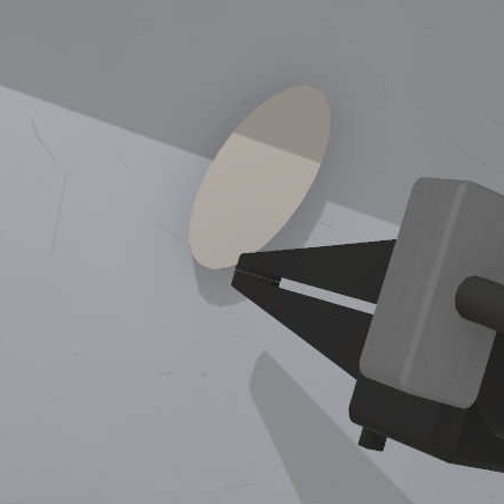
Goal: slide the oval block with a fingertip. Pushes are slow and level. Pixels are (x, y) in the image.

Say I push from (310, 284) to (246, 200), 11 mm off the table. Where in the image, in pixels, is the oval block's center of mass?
(259, 178)

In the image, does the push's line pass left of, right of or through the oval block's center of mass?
Left of it

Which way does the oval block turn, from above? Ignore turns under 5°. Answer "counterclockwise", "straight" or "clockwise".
clockwise
